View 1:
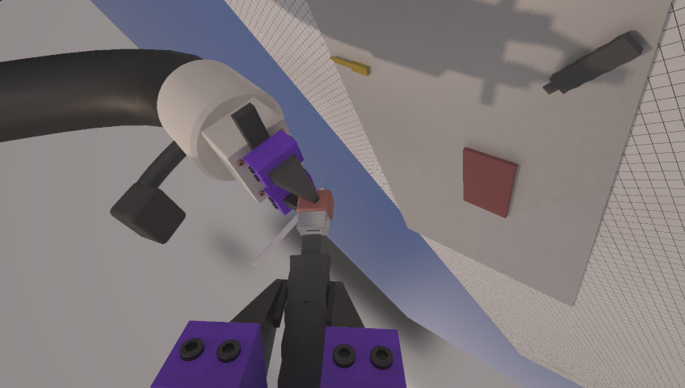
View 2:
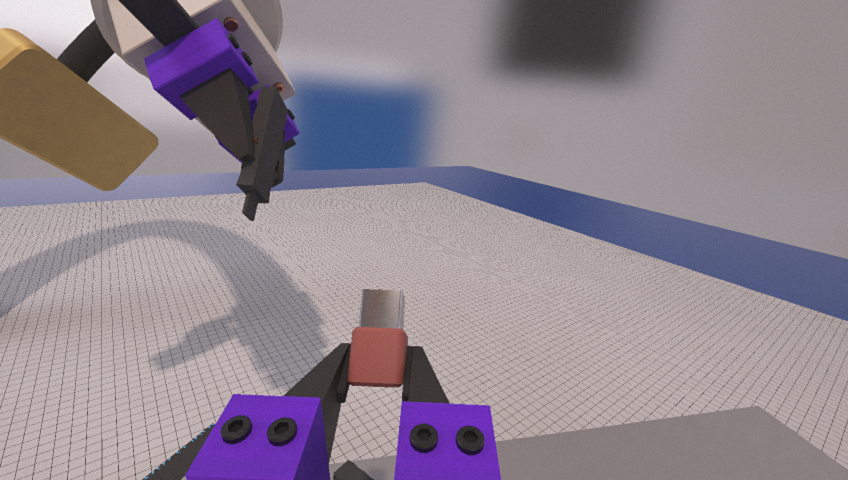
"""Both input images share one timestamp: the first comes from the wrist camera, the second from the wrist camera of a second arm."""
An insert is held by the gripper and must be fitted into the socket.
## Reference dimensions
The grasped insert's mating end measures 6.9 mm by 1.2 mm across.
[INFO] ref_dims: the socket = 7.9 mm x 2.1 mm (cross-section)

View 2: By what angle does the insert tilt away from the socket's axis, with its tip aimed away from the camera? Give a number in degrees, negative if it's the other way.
-3

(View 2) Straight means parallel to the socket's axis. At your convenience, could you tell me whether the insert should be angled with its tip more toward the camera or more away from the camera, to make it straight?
Away

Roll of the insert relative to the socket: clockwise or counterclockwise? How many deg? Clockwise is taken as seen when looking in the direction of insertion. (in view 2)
clockwise, 2°

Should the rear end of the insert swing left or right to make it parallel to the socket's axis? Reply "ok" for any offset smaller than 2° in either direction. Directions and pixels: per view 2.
ok

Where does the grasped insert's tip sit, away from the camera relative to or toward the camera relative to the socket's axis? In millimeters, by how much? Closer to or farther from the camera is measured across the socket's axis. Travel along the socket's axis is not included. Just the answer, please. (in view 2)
away, 30.3 mm

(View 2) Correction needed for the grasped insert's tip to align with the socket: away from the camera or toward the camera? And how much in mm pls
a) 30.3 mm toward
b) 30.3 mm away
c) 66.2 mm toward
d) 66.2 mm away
a

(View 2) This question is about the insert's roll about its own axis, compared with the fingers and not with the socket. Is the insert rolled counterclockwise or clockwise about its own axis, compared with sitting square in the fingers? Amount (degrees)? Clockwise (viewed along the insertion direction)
counterclockwise, 8°
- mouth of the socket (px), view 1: [312, 231]
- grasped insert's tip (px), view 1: [312, 235]
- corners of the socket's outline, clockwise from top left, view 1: [305, 230], [319, 230], [320, 231], [306, 232]
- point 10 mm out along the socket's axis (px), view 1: [310, 247]
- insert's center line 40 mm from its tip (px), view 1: [305, 354]
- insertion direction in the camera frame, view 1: [0.06, -0.83, 0.55]
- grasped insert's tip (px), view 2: [248, 217]
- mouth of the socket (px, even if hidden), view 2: [385, 295]
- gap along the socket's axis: 27.7 mm
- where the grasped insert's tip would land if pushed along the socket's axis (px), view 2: [232, 297]
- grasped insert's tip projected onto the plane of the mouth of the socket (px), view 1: [319, 175]

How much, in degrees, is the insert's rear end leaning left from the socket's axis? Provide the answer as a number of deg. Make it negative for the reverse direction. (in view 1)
-3

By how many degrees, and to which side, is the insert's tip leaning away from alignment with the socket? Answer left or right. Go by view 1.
3 degrees, left
